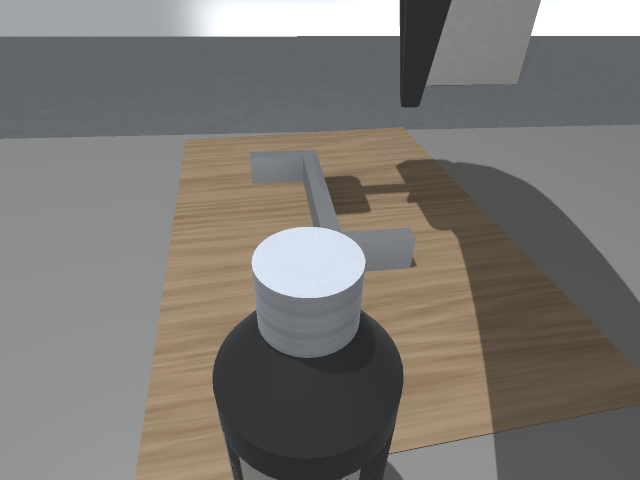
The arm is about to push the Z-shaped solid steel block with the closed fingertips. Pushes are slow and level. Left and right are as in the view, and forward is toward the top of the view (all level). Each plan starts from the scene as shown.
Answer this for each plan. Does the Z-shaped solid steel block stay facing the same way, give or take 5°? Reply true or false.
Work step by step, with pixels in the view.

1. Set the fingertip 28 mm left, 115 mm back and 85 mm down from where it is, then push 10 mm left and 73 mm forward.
Center of mass: (319, 202)
Path: (379, 285) to (356, 225)
Looking along the push, its line passes 26 mm right of the center of mass.
Pushing on the right turns it counterclockwise.
Answer: false

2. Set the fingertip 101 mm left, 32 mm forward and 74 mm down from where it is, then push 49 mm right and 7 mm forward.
Center of mass: (319, 202)
Path: (285, 171) to (337, 169)
Looking along the push, its line passes 48 mm left of the center of mass.
Pushing on the left turns it clockwise.
Answer: false
